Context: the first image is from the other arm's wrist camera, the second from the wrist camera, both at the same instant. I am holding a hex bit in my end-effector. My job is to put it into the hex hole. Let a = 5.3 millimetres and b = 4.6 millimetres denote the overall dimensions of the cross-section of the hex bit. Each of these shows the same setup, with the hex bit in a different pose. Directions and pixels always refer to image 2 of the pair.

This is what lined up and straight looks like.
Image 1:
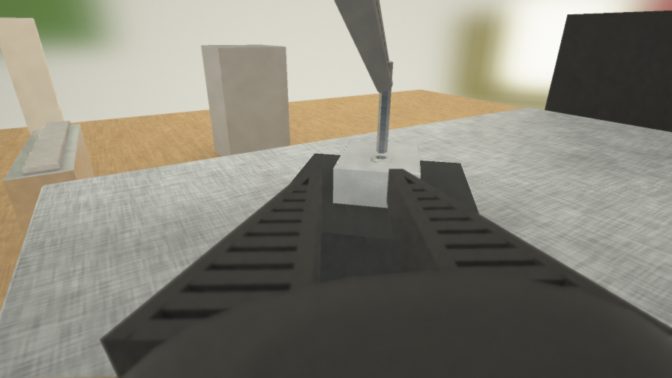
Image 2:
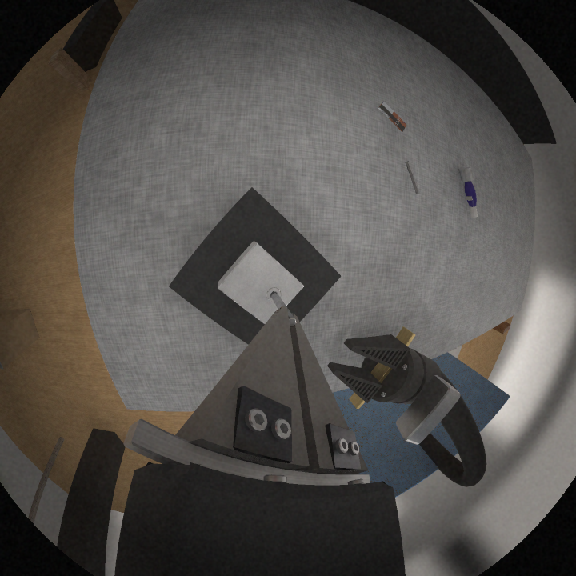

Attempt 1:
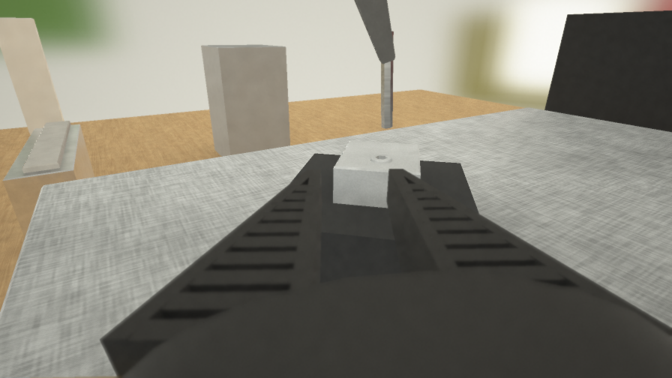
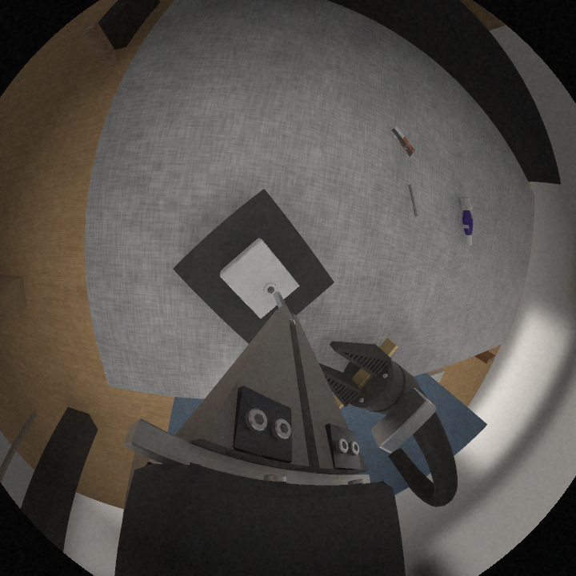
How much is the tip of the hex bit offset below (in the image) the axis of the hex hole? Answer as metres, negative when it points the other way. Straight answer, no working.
-0.001
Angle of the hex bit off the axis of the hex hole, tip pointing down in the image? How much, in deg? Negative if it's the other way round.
-2
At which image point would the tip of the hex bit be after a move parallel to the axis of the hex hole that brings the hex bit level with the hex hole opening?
(272, 288)
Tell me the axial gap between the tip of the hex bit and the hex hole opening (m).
0.015
